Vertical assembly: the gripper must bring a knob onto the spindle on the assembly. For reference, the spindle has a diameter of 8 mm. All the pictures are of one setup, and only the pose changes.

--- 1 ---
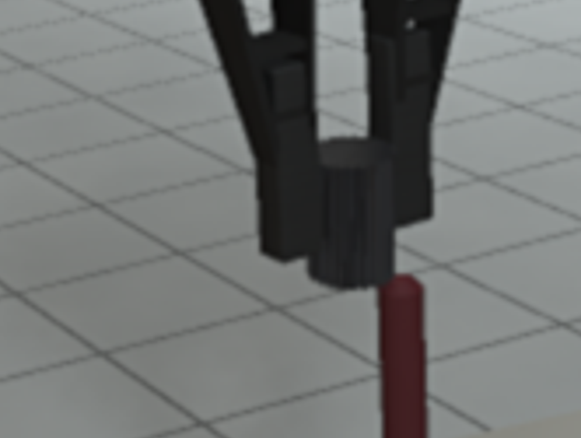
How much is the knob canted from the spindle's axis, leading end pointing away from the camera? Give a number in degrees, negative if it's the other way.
4

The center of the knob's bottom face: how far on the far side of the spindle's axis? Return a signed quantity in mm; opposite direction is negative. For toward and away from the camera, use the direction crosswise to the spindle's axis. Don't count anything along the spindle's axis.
-2.6

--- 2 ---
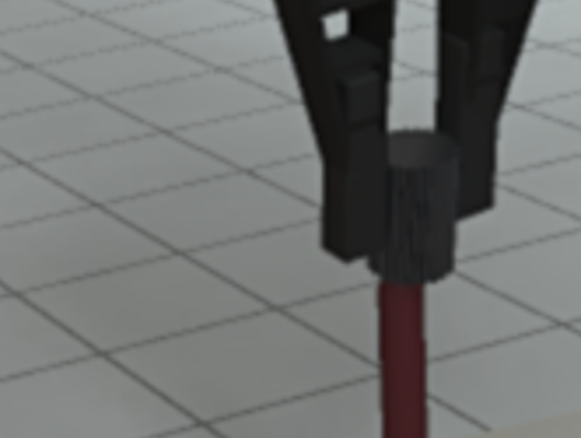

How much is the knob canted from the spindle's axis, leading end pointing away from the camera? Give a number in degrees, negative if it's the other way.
9

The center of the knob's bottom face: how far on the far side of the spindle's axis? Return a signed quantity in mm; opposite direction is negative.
-1.0

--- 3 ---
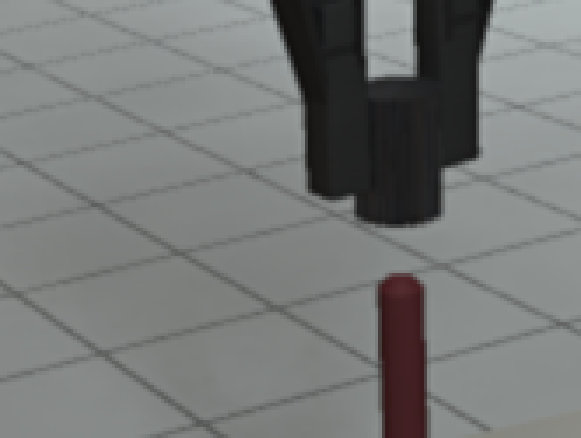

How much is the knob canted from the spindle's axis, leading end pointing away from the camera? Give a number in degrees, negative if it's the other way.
0

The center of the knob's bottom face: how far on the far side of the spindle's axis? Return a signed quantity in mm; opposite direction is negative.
0.0

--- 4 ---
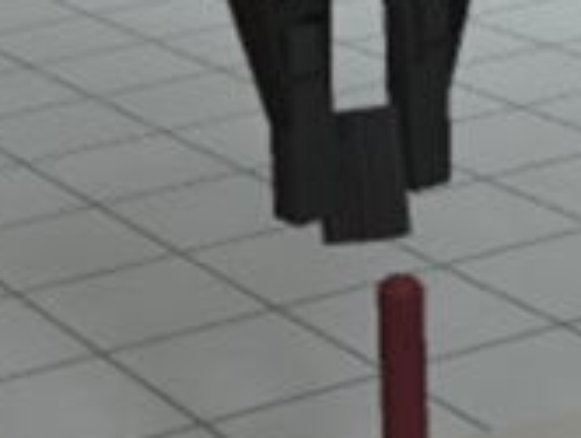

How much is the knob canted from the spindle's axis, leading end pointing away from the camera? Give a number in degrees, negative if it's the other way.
-16

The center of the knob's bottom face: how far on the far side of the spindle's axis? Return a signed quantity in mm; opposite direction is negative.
-3.6
